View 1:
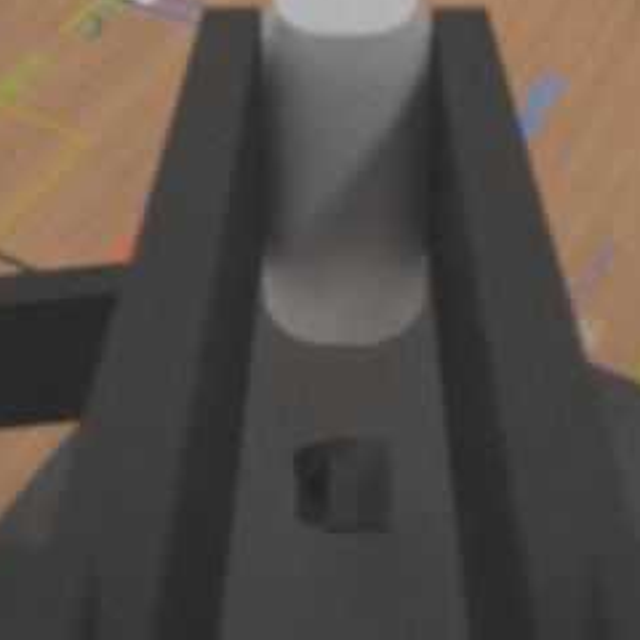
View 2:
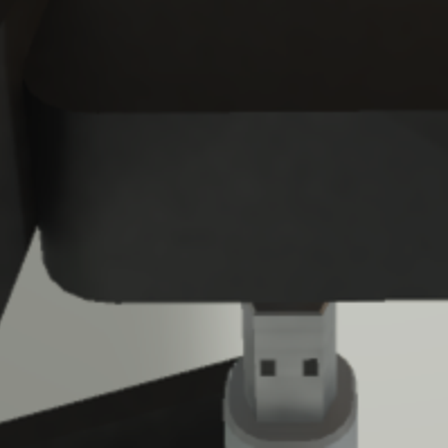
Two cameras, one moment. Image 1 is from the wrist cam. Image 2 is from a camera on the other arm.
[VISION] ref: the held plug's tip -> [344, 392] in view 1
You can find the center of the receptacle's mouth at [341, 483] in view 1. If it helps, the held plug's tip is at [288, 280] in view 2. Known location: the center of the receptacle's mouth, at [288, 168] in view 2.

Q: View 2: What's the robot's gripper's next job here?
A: It's lined up and straight, so slide it straight in.

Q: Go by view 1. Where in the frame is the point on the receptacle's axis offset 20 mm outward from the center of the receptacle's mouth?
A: [342, 315]

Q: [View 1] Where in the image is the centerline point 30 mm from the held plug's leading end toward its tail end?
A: [345, 96]

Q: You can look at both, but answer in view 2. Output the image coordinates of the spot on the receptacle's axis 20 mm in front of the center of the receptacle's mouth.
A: [292, 359]

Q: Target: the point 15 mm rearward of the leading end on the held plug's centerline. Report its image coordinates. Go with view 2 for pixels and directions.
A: [291, 415]

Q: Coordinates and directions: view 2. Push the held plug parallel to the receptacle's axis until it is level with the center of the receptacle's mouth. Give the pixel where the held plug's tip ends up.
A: [286, 166]

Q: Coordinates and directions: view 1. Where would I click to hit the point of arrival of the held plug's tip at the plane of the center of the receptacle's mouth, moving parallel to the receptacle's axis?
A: [343, 485]
